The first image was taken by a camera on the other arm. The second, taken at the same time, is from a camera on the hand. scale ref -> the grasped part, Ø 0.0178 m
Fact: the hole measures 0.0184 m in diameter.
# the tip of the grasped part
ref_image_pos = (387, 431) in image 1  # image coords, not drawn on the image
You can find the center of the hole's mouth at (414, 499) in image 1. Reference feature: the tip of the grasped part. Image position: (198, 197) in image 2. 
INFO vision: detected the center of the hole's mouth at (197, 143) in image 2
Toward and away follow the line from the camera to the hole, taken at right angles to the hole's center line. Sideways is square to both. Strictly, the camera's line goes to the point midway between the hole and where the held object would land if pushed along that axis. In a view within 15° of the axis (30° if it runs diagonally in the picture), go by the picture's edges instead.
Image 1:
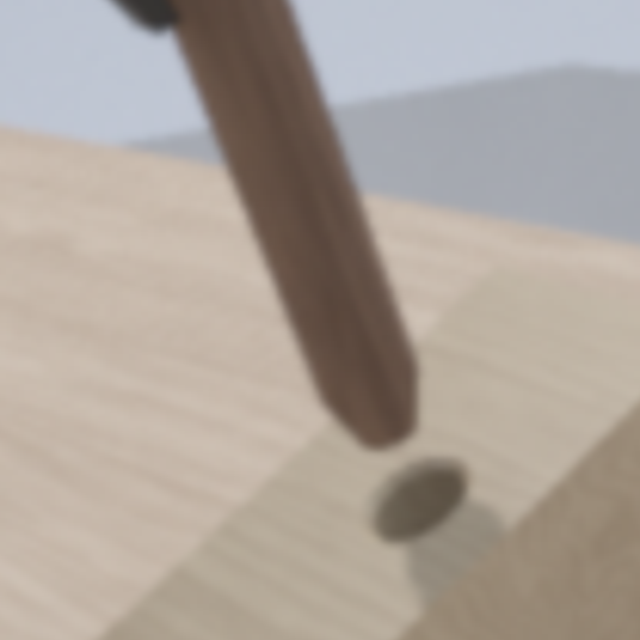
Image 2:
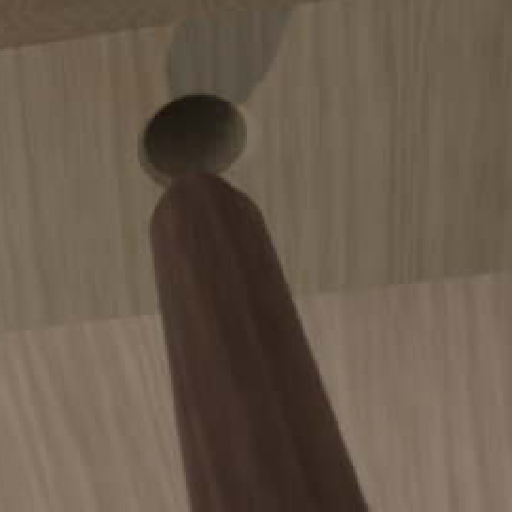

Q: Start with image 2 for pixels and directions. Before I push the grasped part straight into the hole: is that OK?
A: No. Swing the grasped part's rear end 6° to the right and 8° further from the camera, pivoting on its tip. Move the grasped part 4.2 mm to the right and 1.3 mm nearer to the camera. Then guide it straight in.
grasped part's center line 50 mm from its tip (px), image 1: (290, 173)
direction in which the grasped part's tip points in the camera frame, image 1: [0.27, 0.69, 0.67]
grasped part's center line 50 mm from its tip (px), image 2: (251, 409)
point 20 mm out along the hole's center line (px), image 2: (233, 209)
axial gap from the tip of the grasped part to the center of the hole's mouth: 12.2 mm
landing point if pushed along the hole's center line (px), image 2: (178, 158)
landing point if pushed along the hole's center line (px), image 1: (420, 482)
